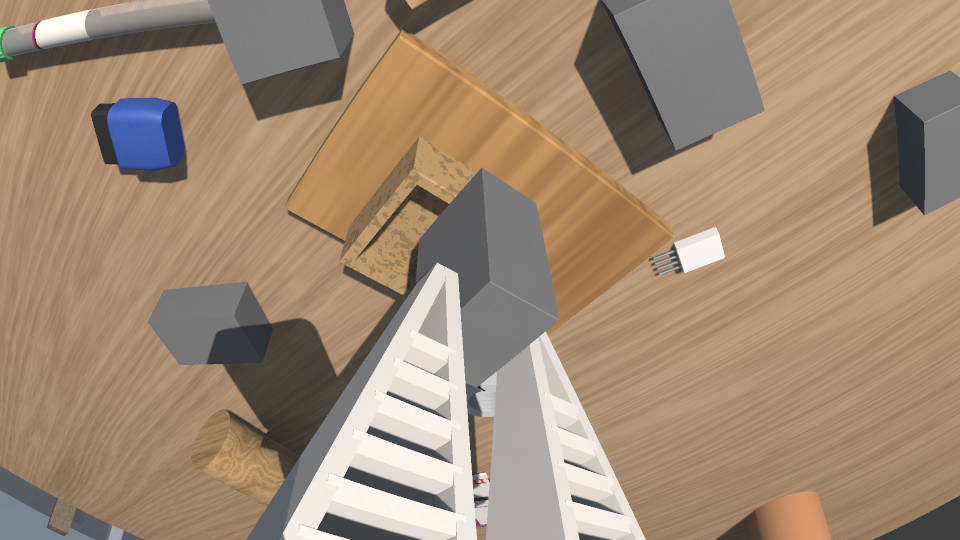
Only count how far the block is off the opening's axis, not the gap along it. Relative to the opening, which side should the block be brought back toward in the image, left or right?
Left

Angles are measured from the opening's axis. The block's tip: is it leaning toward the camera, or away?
away

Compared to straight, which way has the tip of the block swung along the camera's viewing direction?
Away from the camera

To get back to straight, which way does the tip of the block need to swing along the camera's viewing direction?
Toward the camera

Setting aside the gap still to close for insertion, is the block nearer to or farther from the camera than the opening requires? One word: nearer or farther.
nearer

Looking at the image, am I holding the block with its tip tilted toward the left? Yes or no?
Yes
